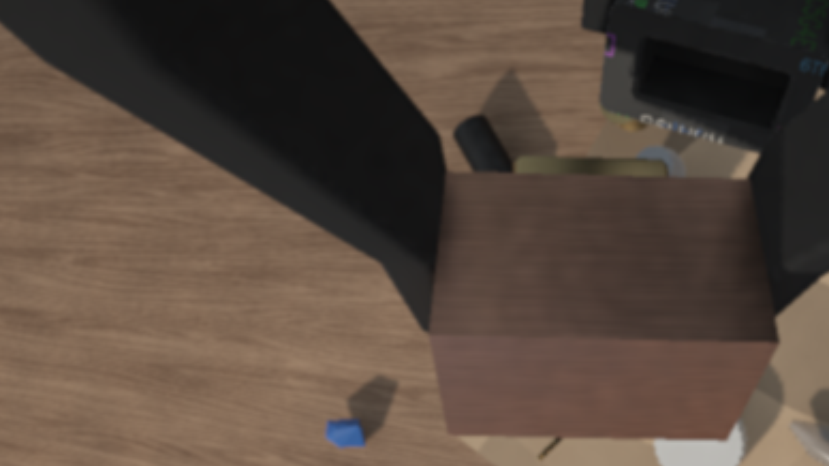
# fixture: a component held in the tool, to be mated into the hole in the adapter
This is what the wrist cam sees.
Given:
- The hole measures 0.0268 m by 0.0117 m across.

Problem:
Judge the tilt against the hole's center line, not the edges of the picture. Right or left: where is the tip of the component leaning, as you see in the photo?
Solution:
left
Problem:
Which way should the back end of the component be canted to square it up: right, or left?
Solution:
It should be canted left.
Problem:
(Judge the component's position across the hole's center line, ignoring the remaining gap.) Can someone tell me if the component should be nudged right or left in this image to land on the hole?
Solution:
It should be nudged right.
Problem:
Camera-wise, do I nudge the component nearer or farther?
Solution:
nearer
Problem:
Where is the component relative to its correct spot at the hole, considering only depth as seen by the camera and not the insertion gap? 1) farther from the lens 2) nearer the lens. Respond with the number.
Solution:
1
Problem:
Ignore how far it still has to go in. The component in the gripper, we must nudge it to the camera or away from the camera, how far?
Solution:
To the camera, 9.4 mm.
